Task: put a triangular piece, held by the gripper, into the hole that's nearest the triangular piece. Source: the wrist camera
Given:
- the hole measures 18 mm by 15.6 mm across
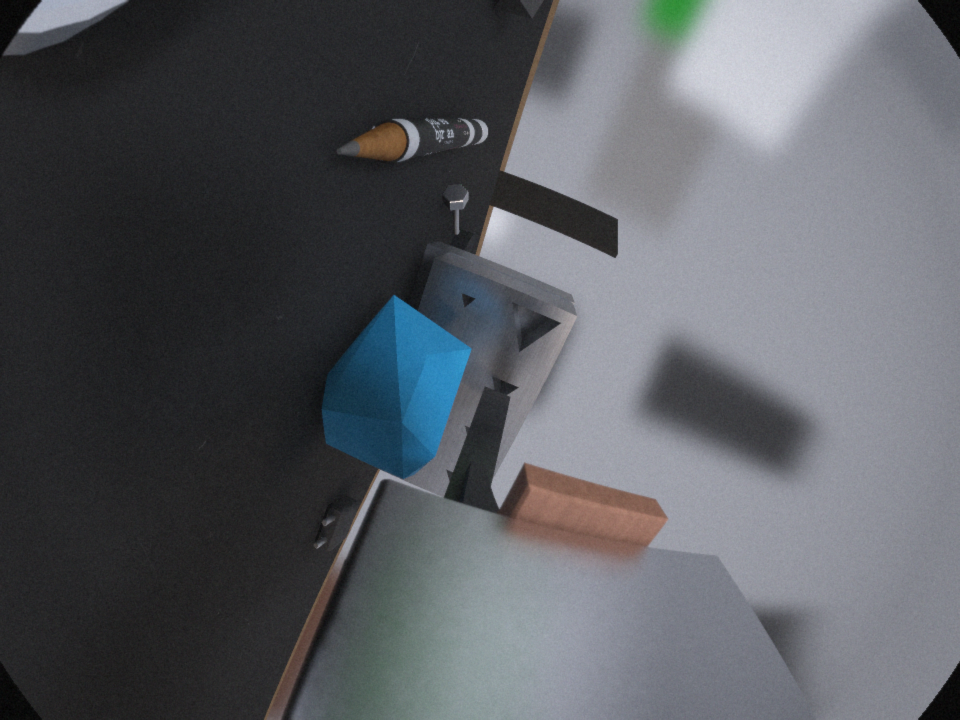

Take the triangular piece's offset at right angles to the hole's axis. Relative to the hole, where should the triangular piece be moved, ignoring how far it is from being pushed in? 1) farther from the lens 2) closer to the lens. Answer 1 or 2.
2
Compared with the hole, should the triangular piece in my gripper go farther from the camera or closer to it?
It should go closer to the camera.
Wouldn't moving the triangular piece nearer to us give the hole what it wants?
Yes
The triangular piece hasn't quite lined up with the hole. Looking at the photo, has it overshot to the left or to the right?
It has overshot to the left.
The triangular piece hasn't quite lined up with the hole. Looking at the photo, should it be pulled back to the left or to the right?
It should be pulled back to the right.
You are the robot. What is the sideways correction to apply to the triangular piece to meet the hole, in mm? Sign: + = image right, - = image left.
+3.1 mm
